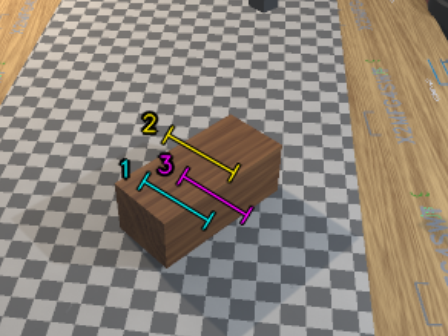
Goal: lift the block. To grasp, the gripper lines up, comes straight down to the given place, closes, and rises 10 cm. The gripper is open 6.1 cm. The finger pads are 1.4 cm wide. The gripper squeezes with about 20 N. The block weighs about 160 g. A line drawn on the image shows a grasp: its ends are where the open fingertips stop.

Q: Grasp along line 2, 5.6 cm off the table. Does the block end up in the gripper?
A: No
